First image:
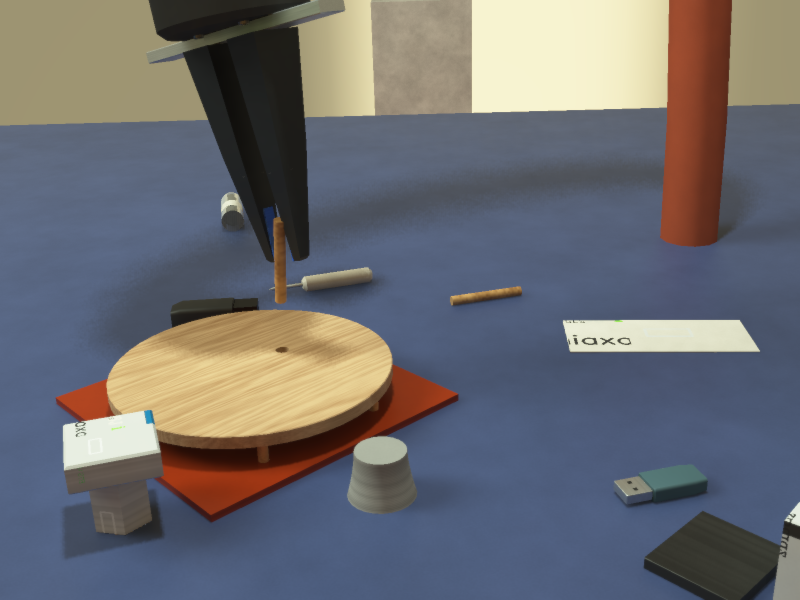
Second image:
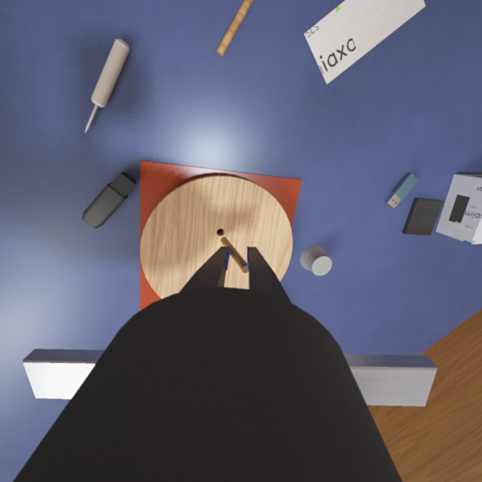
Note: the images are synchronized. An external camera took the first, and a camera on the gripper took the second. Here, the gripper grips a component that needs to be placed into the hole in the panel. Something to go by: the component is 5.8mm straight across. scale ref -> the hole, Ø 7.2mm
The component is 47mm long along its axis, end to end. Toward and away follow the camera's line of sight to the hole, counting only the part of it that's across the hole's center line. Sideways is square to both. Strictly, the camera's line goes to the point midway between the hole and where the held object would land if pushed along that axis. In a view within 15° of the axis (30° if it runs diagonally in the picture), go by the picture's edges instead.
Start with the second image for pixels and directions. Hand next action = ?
Tilt the component's tail end 7° left and 8° to the near side, pivoting on its tip. Move the component 3.0 mm to the far side. Then slide it straight in.
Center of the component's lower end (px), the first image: (280, 300)
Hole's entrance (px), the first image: (282, 349)
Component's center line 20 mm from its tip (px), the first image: (280, 267)
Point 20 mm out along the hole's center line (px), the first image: (279, 314)
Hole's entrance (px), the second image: (220, 232)
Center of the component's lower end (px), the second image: (223, 240)
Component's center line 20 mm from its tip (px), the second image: (232, 251)
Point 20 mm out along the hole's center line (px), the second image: (223, 240)
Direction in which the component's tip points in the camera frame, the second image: [-0.37, -0.42, 0.83]
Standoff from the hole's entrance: 26.5 mm
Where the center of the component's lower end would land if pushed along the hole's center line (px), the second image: (219, 229)
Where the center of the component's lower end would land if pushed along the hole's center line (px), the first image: (284, 347)

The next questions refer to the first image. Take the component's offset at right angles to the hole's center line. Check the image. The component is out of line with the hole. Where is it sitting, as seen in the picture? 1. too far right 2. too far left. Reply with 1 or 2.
1

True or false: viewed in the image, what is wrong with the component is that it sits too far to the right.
True
